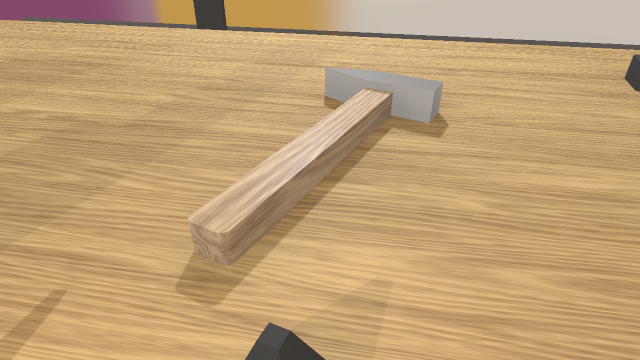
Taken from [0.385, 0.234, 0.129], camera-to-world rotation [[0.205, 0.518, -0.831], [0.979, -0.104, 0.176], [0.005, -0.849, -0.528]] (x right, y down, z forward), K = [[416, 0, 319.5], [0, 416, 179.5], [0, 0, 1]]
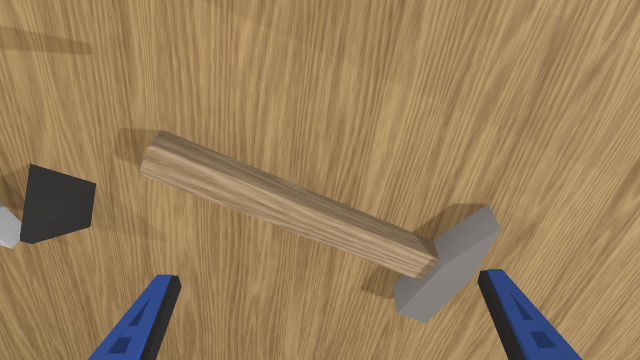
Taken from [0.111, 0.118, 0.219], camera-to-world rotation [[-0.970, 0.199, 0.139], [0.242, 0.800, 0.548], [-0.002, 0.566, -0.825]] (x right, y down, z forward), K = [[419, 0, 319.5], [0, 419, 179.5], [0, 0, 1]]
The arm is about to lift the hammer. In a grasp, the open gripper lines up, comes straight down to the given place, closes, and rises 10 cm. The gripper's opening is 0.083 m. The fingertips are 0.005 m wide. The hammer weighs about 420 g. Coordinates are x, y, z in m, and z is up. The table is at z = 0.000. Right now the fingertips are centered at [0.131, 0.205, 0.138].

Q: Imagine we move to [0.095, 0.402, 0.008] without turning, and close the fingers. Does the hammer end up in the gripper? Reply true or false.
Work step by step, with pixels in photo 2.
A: Open fingertips: [376, 314] and [482, 313]
Their height above the table: 0.008 m
Way in: clear.
Between the pads: nothing. They close 0.008 m to the side of it.
Answer: false
